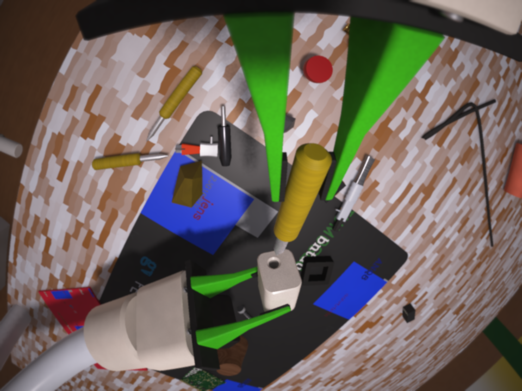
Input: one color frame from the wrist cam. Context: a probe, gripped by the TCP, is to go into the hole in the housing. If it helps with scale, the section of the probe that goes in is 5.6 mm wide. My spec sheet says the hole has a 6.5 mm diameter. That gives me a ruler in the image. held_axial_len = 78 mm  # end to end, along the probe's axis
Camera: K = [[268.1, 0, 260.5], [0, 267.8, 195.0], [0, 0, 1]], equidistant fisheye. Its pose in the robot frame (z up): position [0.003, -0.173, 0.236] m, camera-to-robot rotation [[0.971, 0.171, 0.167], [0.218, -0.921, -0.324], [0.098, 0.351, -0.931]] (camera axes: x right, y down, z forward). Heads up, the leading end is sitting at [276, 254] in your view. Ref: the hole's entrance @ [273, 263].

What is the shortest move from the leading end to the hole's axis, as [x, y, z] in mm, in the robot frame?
[-0.5, 3.8, -8.2]
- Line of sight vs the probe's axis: 23°
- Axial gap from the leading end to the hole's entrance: 25 mm
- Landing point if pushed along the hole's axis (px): [275, 275]
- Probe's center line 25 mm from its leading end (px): [284, 234]
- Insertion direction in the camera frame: [0.01, 0.70, 0.72]
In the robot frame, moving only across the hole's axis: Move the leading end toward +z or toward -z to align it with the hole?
-z
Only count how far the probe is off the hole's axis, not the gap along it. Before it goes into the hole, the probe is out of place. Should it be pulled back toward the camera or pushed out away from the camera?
Pushed out
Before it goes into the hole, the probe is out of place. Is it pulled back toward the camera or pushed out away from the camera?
Pulled back
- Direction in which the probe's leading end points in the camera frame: [-0.09, 0.56, 0.82]
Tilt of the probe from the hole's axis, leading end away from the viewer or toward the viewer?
Away
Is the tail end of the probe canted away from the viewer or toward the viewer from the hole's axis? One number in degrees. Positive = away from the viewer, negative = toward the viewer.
-9
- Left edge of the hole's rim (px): [268, 262]
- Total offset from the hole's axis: 9 mm
